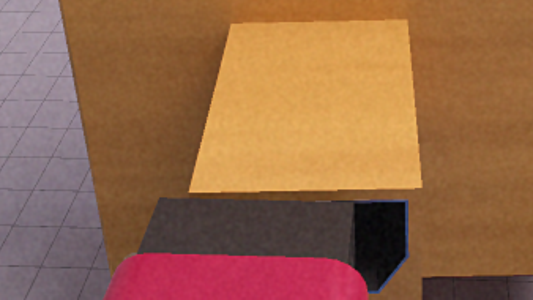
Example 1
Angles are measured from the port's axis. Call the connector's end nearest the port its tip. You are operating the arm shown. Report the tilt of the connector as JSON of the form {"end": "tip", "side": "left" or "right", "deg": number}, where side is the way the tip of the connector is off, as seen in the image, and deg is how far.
{"end": "tip", "side": "right", "deg": 4}

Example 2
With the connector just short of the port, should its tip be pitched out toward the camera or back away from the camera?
Out toward the camera

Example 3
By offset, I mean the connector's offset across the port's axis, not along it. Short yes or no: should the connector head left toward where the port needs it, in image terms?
No

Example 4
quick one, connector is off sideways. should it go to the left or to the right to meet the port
to the right

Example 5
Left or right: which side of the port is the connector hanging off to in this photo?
left

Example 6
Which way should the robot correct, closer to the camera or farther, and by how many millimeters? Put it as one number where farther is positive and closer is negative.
+1 mm
